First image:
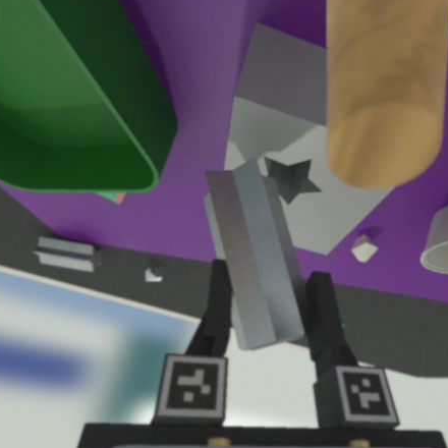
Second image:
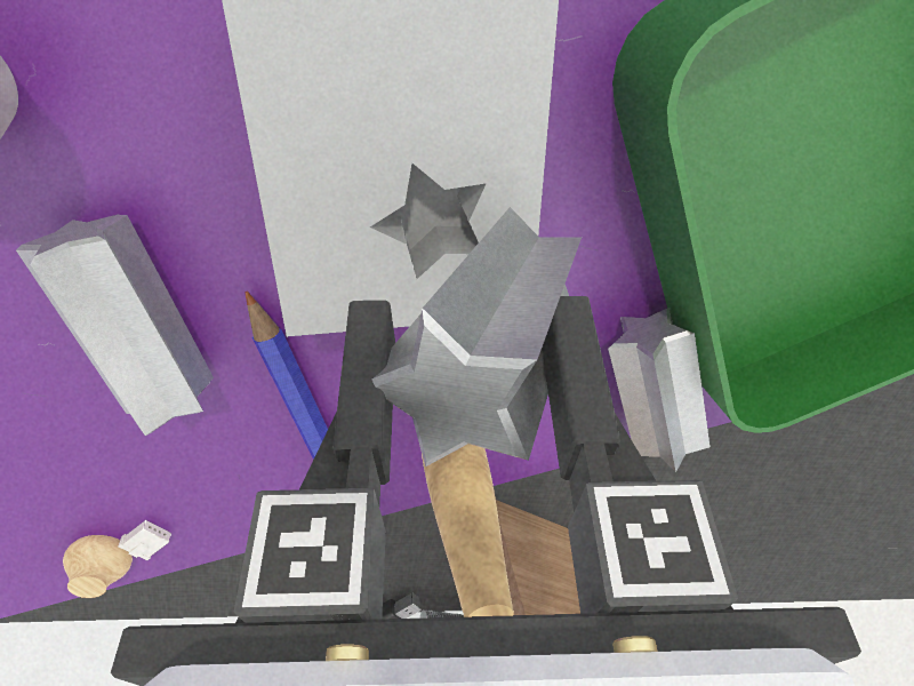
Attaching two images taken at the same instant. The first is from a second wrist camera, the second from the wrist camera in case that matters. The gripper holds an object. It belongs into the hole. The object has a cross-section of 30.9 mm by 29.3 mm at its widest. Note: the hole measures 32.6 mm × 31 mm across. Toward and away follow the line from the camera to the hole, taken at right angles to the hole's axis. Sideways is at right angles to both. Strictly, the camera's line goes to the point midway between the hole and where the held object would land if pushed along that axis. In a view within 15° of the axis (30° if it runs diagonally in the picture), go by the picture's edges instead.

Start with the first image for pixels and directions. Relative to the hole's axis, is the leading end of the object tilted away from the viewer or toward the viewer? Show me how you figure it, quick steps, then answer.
If it were straight, the object would be seen about 51° from end-on
It's seen about 60° from end-on
Its back end leans 60 - 51 = 9° away from the viewer, so its leading end points toward the viewer
Final answer: Toward

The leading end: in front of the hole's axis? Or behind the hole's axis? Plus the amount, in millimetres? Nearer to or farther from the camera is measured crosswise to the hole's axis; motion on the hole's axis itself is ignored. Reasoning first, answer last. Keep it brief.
The first image: leading end at x=236, y=180, hole at x=287, y=181
The second image: leading end at x=526, y=266, hole at x=434, y=223
Let g be the gap along the axis, d the offset away from the first image's camera, and s the offset to the right in the first image
s ≈ -21.5 mm
In the first image it looks 2.9 mm out along the axis: 0.75 g + 0.65 d + 0.07 s = 2.9
In the second image it looks 18.1 mm out along the axis: 0.39 g - 0.9 d - 0.2 s = 18.1
Solving: g = 13.9 mm, d = -9.3 mm
Final answer: In front, 9.3 mm

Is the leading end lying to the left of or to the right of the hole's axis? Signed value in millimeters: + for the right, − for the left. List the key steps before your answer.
Leading end at x=236, y=180, hole at x=287, y=181
Gap along the axis ≈ 13.9 mm
Pushed straight in, it lands at x=243, y=153
Its miss has a component of 49.7 px to the left
Scale that way ≈ 2.31 px/mm
Offset = 49.7 / 2.31 = 21.5 mm
Final answer: -21.5

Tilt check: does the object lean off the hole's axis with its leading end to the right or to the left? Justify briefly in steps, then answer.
Leading end at x=236, y=180
50 mm back along its center line: x=267, y=300
If it were straight, that would be at x=206, y=296
The difference has a component of 60.2 px to the right
At about 2.81 px/mm, that's 60.2 / 2.81 = 21.4 mm
Its back end leans asin(21.4 / 50) = 25° that way, so its leading end points to the left
Final answer: Left
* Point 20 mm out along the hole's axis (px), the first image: x=281, y=218
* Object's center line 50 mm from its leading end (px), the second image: x=476, y=356
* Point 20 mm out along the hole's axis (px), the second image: x=445, y=254
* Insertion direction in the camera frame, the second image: [-0.16, -0.55, 0.82]
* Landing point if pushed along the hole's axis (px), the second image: x=513, y=244
